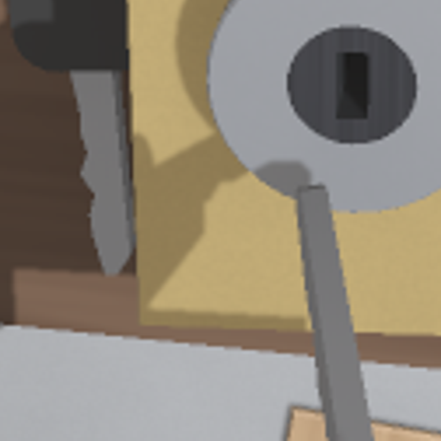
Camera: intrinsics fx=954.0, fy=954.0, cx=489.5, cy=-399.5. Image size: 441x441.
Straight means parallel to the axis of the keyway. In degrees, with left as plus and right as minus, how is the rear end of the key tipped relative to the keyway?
-17°
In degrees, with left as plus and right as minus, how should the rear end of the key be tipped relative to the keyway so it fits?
+17°
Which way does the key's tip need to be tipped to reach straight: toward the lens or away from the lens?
Toward the lens, by 5°.
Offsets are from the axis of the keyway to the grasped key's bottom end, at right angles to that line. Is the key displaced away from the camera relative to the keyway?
Yes
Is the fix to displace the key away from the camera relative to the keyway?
No
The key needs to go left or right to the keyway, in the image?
Right
